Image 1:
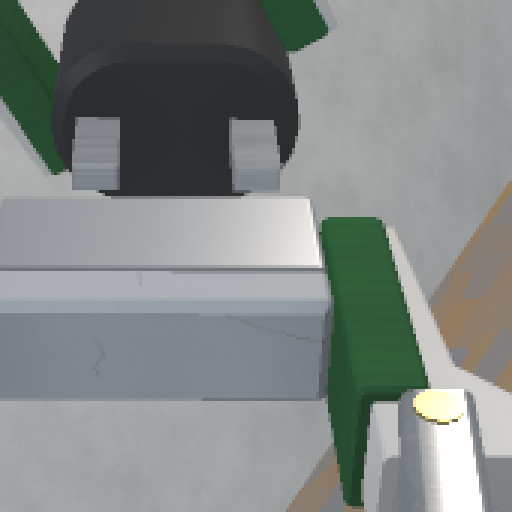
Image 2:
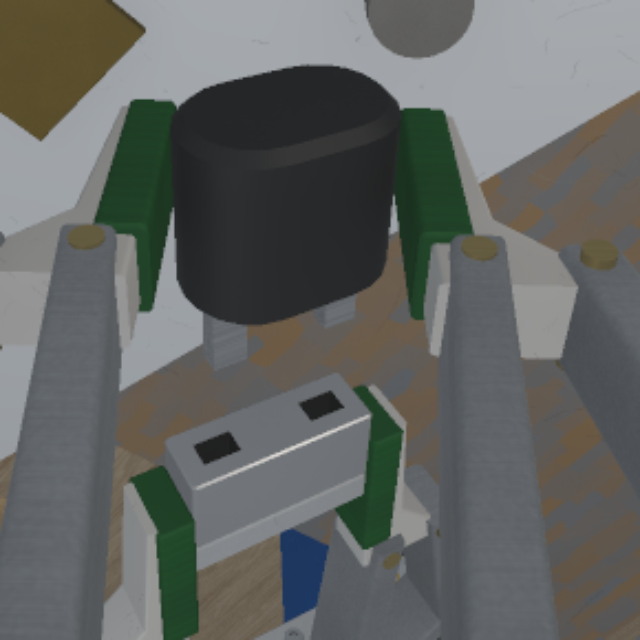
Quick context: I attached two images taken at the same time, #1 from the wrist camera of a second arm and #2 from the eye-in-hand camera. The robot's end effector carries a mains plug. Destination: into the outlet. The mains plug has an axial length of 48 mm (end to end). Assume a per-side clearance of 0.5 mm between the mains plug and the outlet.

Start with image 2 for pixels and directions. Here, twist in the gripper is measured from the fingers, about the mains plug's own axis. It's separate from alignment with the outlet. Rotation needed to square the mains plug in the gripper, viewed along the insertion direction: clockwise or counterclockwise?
Clockwise
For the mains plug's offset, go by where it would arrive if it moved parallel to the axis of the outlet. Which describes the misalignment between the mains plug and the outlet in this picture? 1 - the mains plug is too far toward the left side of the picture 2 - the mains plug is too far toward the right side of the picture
2
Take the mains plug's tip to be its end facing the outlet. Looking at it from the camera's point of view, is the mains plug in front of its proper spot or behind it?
behind
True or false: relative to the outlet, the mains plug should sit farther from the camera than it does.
False
